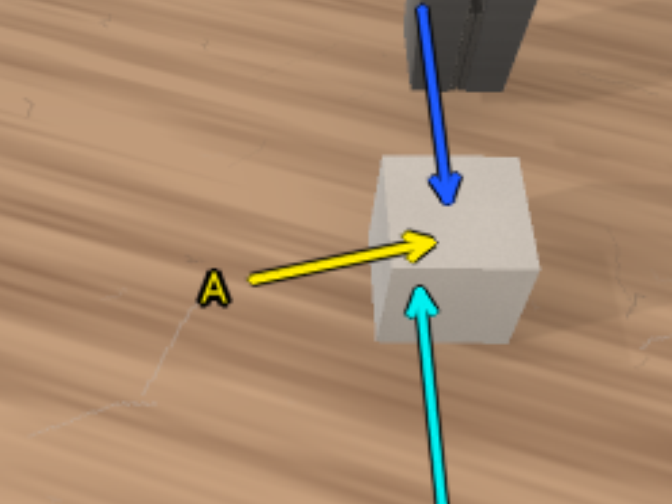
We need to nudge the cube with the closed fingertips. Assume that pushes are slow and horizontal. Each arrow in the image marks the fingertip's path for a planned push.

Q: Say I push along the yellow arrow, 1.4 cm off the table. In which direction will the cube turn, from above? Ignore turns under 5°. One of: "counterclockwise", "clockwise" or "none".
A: none
